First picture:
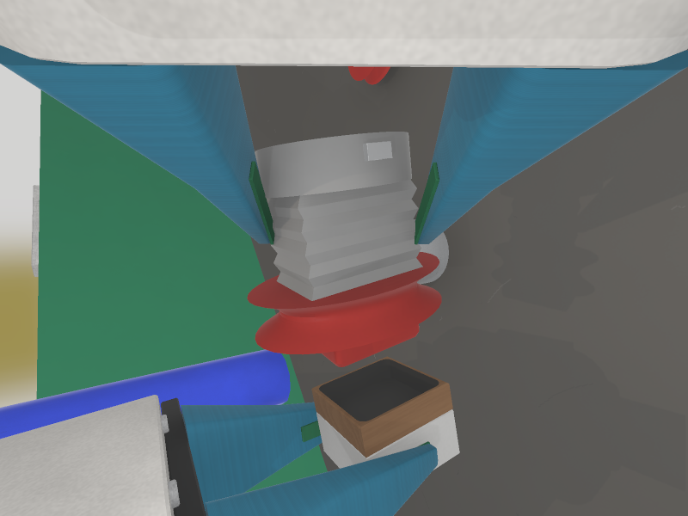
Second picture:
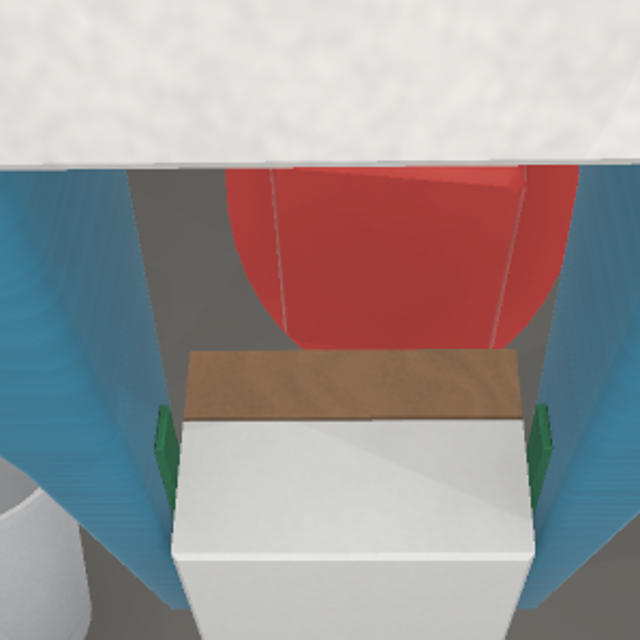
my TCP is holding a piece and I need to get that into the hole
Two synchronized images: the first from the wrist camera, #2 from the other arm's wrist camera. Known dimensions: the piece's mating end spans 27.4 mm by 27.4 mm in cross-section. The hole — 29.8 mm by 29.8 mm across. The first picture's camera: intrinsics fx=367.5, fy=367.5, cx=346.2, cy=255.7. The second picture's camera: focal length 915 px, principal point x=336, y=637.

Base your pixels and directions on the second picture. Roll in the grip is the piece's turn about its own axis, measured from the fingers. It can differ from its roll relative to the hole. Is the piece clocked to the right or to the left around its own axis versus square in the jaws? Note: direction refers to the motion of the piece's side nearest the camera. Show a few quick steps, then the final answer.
Across its tip, its midline runs from x=281, y=263 to x=501, y=283
Square in the fingers, that would run from x=299, y=306 to x=493, y=236
So it's rolled about 31° to the right
=> right

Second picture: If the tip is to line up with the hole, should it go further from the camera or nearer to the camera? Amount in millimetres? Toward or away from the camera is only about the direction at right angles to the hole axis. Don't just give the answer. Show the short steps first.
The second picture: tip at x=390, y=273, hole at x=352, y=445
The first picture: tip at x=356, y=335, hole at x=376, y=385
Let g be the gap along the axis, d the offset away from the second picture's camera, and s the offset to the right in the second picture
s ≈ 4.7 mm
In the second picture it looks 19.9 mm out along the axis: 0.8 g - 0.6 d + 0.02 s = 19.9
In the first picture it looks -3.3 mm across the axis (right is positive): 0.88 d + 0.47 s = -3.3
Solving: g = 20.1 mm, d = -6.3 mm
=> further, 6.3 mm

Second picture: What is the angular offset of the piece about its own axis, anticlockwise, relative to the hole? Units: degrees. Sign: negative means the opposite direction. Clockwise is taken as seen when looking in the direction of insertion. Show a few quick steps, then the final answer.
Across its tip, its midline runs from x=281, y=263 to x=501, y=283
Matched to the hole, that would run from x=281, y=264 to x=501, y=282
So it's rolled about 0°
=> 0

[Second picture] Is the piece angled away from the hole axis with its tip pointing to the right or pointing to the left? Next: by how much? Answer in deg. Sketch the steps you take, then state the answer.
Tip at x=390, y=273
10 mm back along its center line: x=399, y=212
If it were straight, that would be at x=389, y=212
The difference has a component of 10.2 px to the right
At about 8.18 px/mm, that's 10.2 / 8.18 = 1.2 mm
Its back end leans asin(1.2 / 10) = 7° that way, so its tip points to the left
=> left, 7°

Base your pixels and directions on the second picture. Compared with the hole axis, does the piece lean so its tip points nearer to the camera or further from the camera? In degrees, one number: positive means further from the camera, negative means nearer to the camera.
0

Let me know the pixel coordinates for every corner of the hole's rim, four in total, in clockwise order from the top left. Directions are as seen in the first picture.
x=316, y=387, x=386, y=357, x=443, y=382, x=362, y=424

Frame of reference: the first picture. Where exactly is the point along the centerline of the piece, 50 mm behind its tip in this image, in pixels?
x=334, y=163

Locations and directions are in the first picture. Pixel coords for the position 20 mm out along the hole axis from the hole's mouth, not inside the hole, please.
x=366, y=326

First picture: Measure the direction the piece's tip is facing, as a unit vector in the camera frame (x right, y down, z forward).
[0.12, 0.97, 0.23]

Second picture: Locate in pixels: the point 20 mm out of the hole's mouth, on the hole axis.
x=352, y=314

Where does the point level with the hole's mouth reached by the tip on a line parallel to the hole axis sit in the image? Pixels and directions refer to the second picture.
x=393, y=410

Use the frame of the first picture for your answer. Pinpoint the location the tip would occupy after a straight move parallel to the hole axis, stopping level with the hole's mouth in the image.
x=367, y=398
